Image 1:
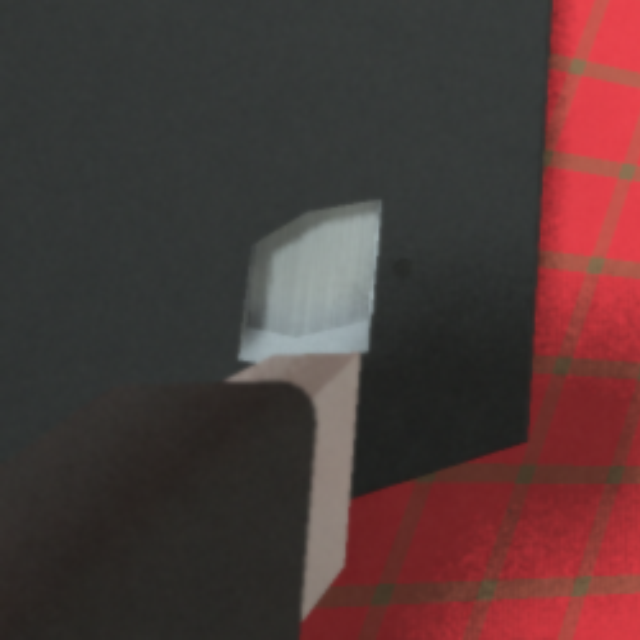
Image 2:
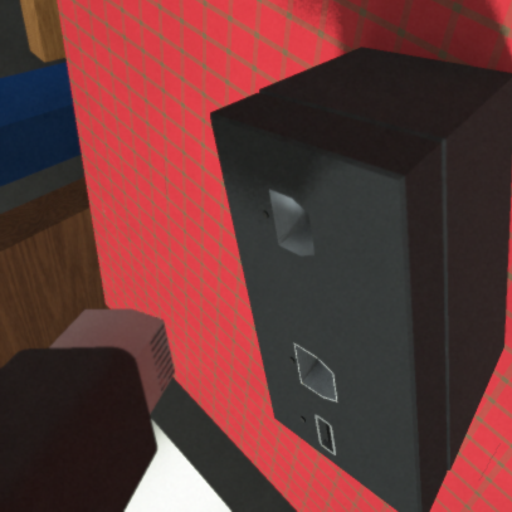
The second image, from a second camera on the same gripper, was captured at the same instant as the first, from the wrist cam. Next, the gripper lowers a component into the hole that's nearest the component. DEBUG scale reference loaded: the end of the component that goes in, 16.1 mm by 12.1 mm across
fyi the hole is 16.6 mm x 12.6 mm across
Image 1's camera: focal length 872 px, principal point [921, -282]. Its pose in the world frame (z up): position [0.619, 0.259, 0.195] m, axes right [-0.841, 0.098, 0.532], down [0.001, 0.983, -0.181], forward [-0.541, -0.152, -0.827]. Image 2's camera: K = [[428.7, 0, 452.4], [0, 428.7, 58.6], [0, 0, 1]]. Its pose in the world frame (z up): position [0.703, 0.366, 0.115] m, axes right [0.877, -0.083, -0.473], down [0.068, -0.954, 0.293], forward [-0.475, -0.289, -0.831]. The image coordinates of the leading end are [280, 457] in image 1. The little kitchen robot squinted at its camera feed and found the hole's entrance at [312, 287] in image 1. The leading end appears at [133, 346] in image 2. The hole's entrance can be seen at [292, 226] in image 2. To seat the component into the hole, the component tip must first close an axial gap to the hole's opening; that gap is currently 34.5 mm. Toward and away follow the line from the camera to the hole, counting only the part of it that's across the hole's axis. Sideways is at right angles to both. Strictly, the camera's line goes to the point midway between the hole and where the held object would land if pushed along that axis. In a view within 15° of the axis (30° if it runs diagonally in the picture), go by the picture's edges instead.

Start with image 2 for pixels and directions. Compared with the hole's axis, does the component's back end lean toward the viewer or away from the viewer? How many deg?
Toward, 25 deg
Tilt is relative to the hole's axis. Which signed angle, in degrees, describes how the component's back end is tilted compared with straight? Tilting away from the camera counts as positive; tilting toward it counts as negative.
-25°
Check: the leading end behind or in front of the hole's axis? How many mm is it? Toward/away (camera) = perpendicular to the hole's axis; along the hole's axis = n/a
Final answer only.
In front, 1.6 mm
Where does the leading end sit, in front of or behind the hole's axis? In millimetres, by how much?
In front, 1.6 mm
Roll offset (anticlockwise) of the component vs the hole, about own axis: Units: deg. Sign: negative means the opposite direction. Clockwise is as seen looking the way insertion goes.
0
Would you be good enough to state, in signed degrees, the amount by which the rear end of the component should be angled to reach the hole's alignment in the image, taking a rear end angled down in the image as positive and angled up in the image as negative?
-18°
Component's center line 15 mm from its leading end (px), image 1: [125, 614]
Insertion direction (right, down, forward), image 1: [-0.53, 0.18, 0.83]
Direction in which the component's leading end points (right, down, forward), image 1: [-0.03, 0.14, 0.99]
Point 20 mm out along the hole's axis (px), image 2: [213, 288]
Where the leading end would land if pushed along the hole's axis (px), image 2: [293, 221]
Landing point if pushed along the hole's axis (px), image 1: [303, 303]
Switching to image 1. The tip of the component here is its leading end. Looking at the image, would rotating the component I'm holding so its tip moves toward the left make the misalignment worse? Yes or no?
No
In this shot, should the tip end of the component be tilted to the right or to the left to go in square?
It should be tilted to the left.
